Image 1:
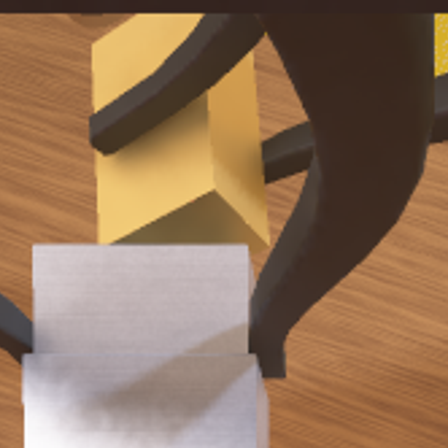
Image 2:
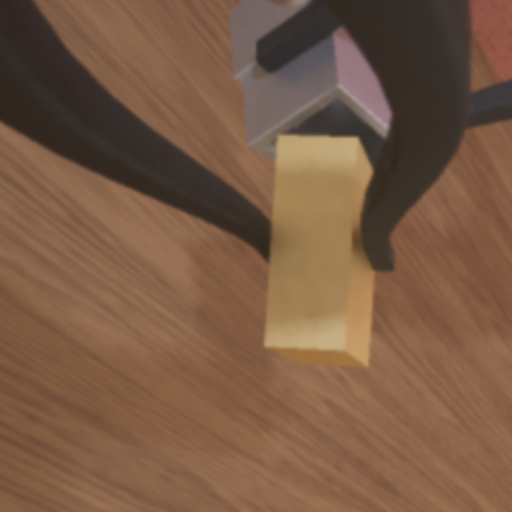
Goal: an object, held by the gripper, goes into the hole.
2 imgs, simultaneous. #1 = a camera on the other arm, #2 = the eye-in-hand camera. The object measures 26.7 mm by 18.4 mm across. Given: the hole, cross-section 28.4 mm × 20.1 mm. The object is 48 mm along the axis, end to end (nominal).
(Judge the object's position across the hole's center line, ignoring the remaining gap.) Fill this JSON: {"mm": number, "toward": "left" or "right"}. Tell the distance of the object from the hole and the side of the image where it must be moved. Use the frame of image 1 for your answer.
{"mm": 6, "toward": "left"}
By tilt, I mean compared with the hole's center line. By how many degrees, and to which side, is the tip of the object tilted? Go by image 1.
2° to the right
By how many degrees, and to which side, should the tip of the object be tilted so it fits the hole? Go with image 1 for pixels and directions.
2° to the left
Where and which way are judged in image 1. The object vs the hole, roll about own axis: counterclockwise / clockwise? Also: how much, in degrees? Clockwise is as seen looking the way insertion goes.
clockwise, 28°
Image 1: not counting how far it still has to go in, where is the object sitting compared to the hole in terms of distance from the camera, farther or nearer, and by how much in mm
nearer, 1 mm
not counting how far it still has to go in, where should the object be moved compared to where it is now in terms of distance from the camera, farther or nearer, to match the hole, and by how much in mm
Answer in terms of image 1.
farther, 1 mm
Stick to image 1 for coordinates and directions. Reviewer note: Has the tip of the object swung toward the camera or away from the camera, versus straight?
The tip has swung 17° toward the camera.
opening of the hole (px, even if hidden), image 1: (156, 274)
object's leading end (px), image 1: (185, 248)
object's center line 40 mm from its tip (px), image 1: (174, 76)
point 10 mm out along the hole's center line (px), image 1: (155, 220)
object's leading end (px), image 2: (332, 162)
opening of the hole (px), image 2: (345, 157)
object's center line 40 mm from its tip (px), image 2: (322, 325)
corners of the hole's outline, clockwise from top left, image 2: (275, 147), (337, 107), (410, 167), (352, 199)
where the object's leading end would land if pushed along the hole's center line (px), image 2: (330, 145)
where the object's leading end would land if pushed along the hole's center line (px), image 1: (185, 273)
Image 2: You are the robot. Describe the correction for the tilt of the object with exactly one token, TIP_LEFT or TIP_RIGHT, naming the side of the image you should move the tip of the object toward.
TIP_LEFT
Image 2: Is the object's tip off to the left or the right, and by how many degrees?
The right, 9°
